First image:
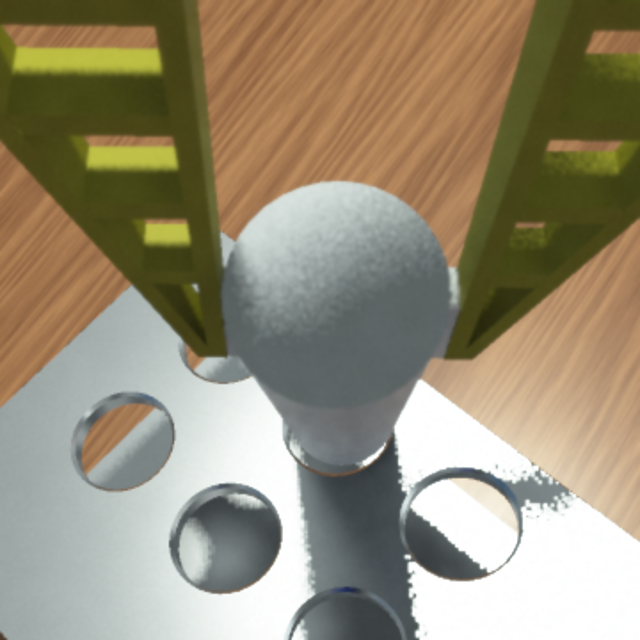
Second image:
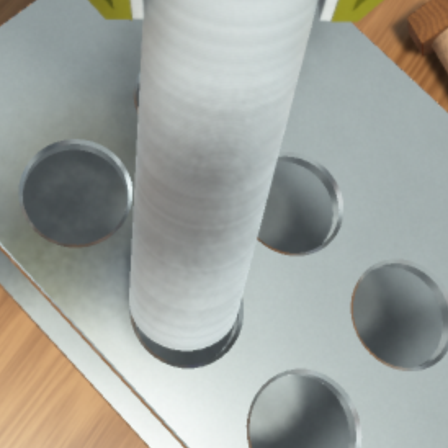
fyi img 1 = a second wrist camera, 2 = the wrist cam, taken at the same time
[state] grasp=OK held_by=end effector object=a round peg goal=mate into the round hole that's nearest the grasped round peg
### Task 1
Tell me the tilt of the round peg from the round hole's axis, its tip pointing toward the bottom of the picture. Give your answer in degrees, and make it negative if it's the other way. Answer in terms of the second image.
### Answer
19
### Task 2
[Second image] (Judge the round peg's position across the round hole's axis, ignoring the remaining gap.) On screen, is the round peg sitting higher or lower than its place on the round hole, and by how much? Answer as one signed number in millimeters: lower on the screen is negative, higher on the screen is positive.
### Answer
+1 mm
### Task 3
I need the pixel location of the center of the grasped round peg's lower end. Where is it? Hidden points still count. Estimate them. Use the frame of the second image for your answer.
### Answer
(184, 299)
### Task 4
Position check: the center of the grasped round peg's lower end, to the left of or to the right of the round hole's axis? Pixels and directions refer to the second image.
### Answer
Left
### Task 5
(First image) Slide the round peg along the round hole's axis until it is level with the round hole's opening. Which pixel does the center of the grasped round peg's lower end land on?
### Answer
(345, 425)
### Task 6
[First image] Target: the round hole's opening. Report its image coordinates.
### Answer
(337, 423)
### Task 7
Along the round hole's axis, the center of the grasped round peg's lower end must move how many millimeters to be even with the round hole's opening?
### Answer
8 mm
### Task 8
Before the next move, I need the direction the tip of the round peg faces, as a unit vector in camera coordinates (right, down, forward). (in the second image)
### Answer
[-0.07, 0.66, 0.75]
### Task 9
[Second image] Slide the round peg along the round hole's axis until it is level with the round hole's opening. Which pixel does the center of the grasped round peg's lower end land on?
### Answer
(178, 304)
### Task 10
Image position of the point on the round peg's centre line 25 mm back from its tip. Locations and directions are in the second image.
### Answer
(192, 246)
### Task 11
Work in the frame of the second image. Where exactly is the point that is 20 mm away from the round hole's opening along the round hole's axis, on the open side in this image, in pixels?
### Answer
(202, 294)
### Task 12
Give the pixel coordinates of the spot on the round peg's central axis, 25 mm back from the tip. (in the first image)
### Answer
(341, 399)
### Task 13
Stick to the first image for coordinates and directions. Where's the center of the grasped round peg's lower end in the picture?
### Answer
(342, 411)
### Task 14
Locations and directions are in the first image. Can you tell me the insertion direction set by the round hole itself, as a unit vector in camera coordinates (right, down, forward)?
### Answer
[0.18, 0.36, 0.91]
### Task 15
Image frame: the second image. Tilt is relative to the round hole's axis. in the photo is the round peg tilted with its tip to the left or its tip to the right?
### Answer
right
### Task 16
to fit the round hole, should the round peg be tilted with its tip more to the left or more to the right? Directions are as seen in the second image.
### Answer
left
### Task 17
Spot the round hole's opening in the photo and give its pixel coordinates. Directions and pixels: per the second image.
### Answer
(187, 308)
